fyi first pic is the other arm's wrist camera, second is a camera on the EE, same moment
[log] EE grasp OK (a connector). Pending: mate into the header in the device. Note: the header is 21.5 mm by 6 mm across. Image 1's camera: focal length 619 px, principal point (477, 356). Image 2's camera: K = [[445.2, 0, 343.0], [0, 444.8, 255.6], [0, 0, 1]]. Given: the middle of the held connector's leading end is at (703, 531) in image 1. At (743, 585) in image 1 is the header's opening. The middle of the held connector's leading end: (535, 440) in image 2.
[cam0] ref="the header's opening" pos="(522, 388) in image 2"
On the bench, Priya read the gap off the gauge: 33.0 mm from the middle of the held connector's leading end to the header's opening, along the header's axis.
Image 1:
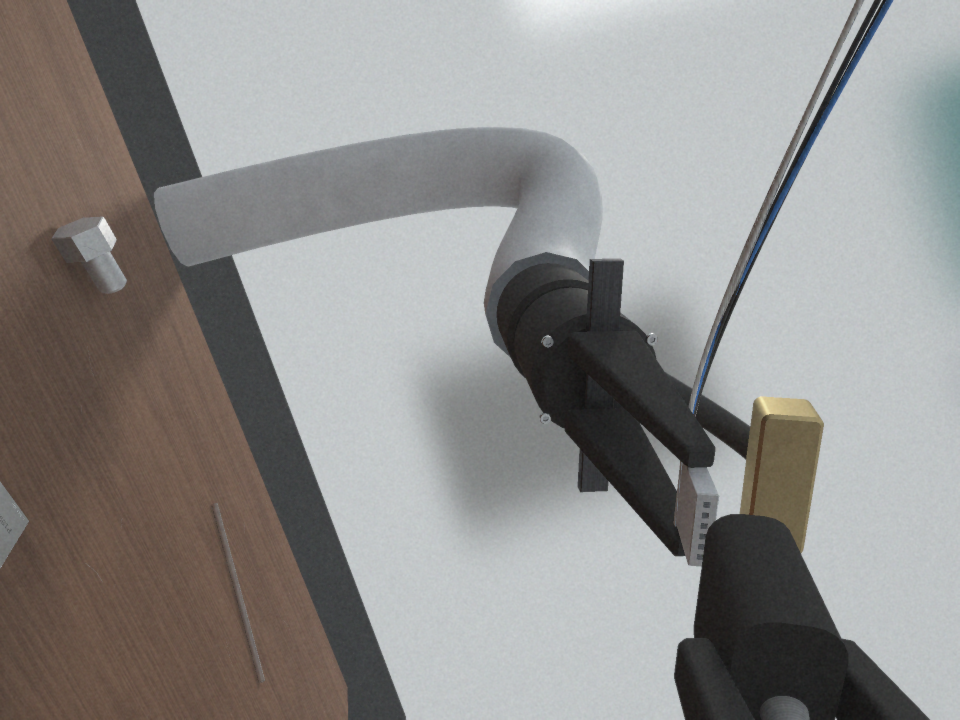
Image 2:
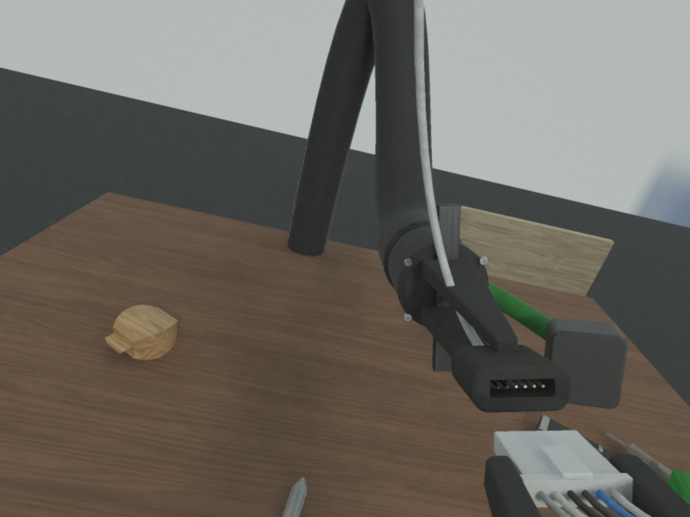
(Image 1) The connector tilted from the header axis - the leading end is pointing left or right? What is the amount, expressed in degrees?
Right, 3°
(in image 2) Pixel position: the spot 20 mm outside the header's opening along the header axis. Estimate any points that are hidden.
(550, 412)
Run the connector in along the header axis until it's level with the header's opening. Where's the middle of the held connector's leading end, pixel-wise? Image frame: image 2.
(491, 394)
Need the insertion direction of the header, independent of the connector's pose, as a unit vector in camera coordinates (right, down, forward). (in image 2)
[0.00, -0.05, 1.00]
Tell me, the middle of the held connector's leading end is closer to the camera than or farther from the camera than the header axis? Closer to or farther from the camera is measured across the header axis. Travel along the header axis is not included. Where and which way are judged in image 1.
Farther
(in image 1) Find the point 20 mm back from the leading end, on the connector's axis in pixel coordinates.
(689, 490)
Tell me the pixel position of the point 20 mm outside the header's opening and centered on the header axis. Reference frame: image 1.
(725, 526)
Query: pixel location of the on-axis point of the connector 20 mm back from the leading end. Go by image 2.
(574, 489)
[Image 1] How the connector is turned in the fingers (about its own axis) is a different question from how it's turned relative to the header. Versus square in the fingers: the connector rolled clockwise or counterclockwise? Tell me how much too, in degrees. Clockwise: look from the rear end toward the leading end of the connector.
0°
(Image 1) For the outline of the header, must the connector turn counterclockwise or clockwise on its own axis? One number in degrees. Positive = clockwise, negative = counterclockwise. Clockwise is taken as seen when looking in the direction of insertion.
0
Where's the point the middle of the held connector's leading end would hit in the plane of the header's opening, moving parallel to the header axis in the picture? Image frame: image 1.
(727, 625)
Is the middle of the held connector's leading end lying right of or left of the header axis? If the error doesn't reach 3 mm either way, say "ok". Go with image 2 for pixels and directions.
Left
